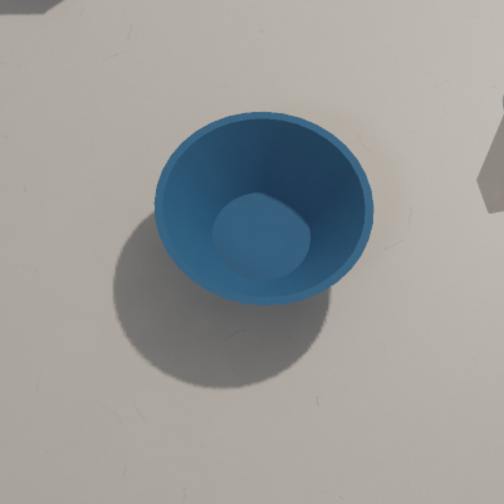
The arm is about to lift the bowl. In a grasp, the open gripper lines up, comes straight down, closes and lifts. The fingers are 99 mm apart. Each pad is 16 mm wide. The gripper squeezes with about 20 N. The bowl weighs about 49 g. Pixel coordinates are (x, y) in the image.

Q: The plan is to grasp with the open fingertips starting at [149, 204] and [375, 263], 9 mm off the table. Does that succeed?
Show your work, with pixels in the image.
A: Way in: clear.
The fingers overlap it by 23 mm from their tips.
Width at the pads: 88 mm
Once gripped, the pads press on it head-on.
Weight: about 49 g
Center of mass: [262, 224], 1 mm horizontally from the middle of where it's gripped
The pads can hold that.
Answer: Yes
